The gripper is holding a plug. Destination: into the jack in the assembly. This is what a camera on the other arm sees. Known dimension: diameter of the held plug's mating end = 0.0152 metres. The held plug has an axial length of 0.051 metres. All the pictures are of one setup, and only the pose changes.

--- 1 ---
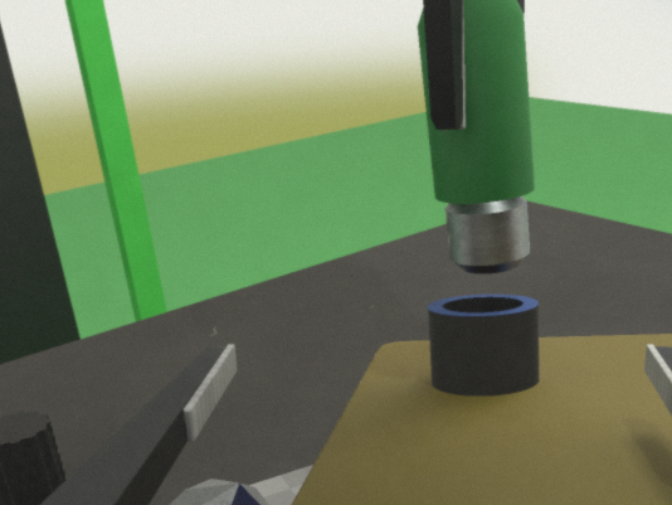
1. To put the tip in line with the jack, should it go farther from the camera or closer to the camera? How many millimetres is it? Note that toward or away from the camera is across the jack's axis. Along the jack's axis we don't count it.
Closer, 1.7 mm

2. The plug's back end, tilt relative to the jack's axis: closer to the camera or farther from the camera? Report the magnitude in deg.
Closer, 7 degrees
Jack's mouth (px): [482, 304]
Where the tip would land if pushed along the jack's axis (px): [491, 302]
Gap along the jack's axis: 7.1 mm

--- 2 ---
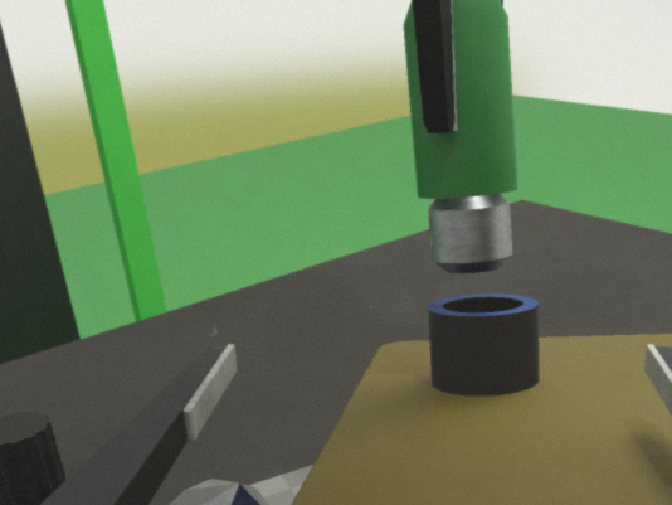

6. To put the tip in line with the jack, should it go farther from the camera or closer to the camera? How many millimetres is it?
Farther, 0.3 mm

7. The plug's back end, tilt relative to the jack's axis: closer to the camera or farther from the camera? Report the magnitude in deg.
0 degrees
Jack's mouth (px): [482, 304]
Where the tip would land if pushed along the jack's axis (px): [474, 305]
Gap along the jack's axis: 7.1 mm

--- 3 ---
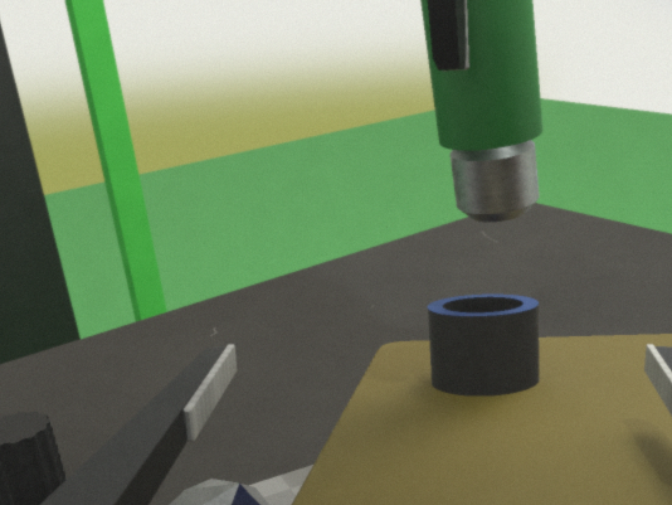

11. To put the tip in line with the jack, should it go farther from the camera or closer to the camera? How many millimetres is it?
Farther, 1.4 mm

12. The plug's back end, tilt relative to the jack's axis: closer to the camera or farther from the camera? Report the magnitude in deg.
Closer, 12 degrees
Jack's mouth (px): [482, 304]
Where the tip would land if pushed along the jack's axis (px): [501, 305]
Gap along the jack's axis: 17.3 mm

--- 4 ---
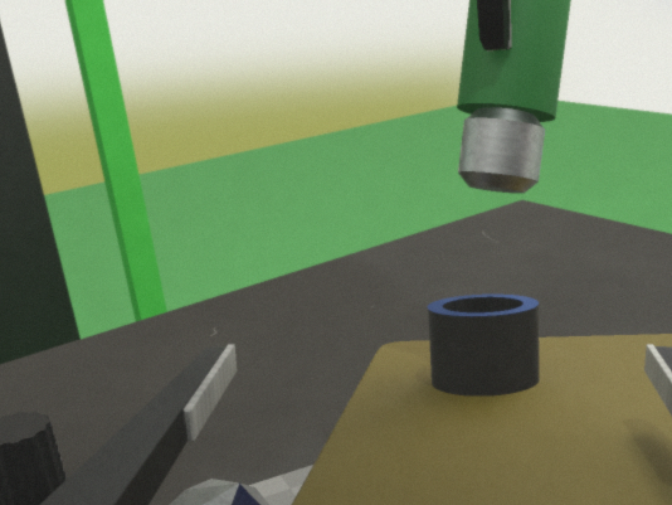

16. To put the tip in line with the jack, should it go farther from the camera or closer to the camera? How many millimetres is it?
Closer, 3.2 mm

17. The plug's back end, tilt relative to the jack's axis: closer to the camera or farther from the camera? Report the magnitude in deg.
Farther, 8 degrees
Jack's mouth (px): [482, 304]
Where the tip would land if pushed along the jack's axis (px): [499, 301]
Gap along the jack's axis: 21.1 mm

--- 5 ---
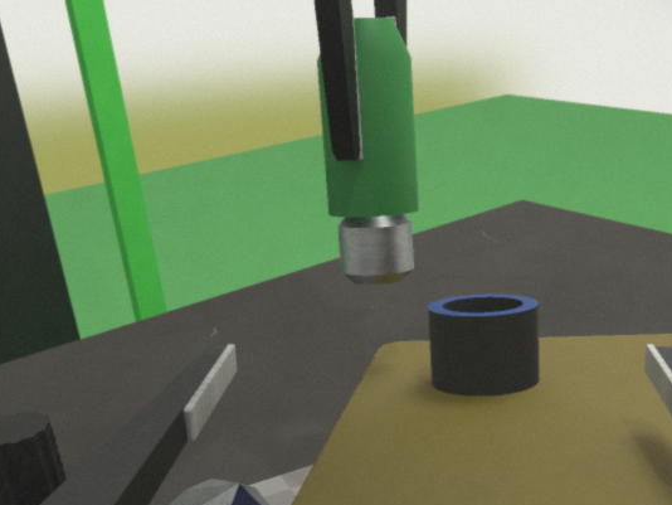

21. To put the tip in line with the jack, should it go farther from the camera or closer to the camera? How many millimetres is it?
Closer, 18.2 mm

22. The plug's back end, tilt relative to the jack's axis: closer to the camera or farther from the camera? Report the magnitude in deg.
0 degrees
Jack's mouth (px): [482, 304]
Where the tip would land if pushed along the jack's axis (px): [379, 292]
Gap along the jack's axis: 2.7 mm

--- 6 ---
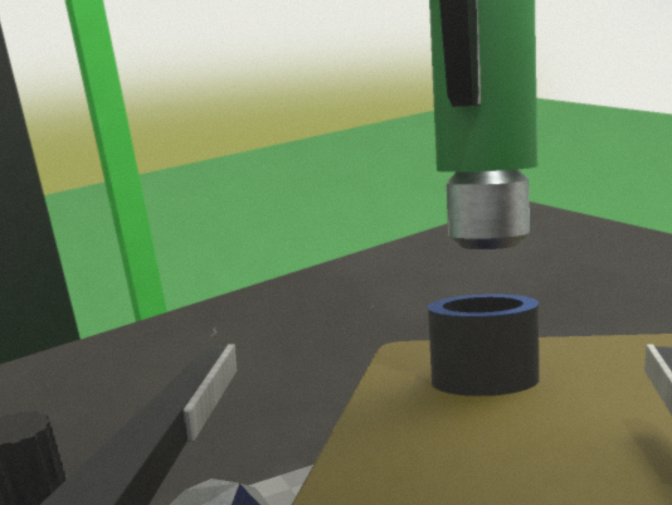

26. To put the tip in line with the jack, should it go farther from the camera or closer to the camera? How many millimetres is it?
Farther, 0.5 mm

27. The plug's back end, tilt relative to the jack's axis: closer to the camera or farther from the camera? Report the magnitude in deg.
0 degrees
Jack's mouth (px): [482, 304]
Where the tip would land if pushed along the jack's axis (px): [491, 305]
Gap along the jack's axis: 11.3 mm

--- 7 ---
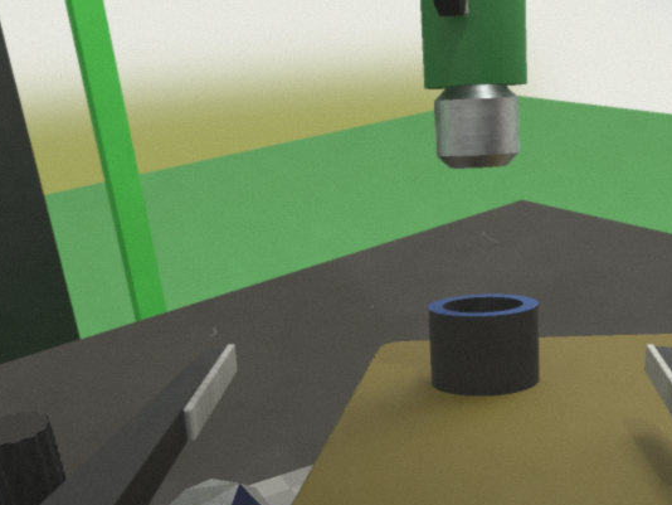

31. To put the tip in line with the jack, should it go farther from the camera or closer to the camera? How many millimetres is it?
0.0 mm

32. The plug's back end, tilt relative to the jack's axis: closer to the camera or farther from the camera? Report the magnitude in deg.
0 degrees
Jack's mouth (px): [482, 304]
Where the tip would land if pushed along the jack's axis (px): [482, 304]
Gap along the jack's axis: 25.7 mm

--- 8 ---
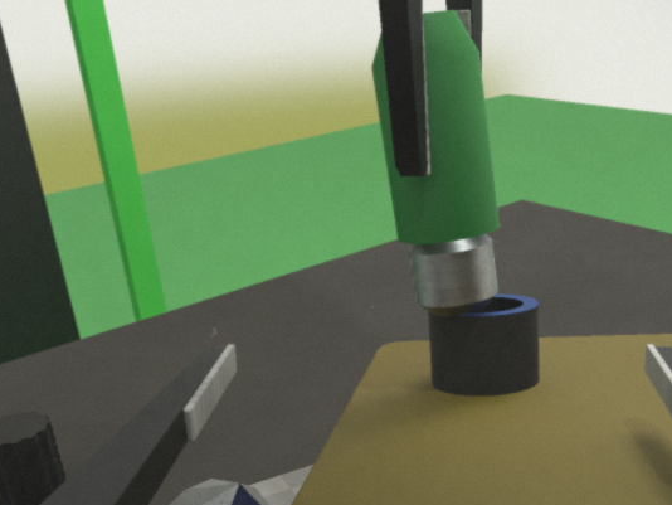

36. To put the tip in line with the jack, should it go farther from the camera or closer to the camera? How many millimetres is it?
Farther, 5.4 mm

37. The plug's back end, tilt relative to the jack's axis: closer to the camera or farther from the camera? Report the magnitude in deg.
Closer, 3 degrees
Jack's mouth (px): [482, 304]
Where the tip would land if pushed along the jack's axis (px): [458, 311]
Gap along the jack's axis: 0.7 mm
